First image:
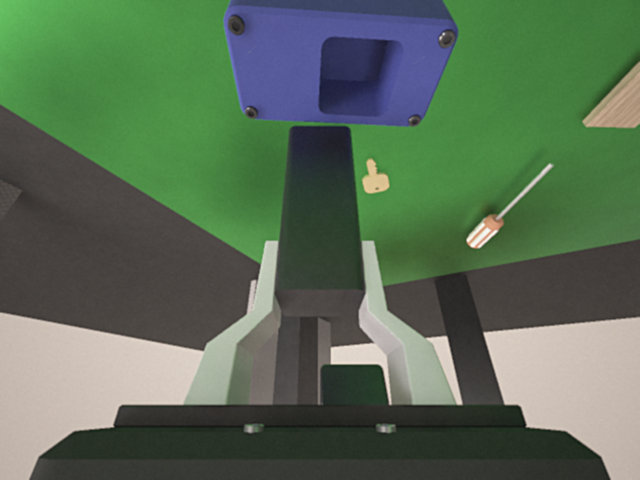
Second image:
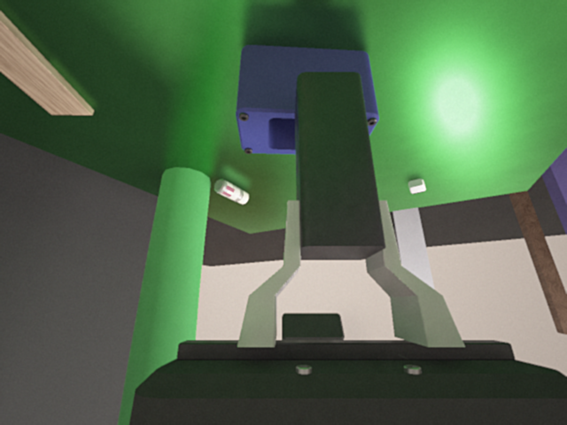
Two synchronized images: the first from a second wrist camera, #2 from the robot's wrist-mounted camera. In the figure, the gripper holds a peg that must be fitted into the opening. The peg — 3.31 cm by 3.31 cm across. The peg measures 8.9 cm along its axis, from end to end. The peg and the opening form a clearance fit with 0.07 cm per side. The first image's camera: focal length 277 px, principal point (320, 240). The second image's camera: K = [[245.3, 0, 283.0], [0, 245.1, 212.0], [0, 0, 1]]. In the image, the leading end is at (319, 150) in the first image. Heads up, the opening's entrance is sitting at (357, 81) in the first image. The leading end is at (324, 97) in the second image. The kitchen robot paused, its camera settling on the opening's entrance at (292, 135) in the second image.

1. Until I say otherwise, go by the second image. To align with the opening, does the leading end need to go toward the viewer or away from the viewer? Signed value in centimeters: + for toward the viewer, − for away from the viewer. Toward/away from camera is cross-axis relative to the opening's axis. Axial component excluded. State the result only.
-3.5
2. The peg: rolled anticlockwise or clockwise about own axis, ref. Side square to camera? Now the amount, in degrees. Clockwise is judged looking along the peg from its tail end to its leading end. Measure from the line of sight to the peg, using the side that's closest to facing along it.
clockwise, 12°
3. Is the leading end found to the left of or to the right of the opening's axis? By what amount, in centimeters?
right, 2.1 cm
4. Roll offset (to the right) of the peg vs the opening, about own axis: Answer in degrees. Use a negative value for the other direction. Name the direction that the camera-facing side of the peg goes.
-3
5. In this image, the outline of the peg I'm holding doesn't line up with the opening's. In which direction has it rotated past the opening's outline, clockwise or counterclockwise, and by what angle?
Counterclockwise, 3°.
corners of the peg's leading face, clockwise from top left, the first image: (287, 125), (352, 125), (346, 172), (293, 172)
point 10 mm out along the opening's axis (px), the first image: (358, 94)
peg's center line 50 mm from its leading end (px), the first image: (319, 223)
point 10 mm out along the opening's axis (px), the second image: (292, 147)
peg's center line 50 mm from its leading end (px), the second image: (330, 175)
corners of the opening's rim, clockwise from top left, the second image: (268, 117), (321, 119), (312, 150), (268, 149)
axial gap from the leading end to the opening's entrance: 0.3 cm
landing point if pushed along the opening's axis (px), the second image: (324, 93)
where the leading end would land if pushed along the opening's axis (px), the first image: (319, 147)
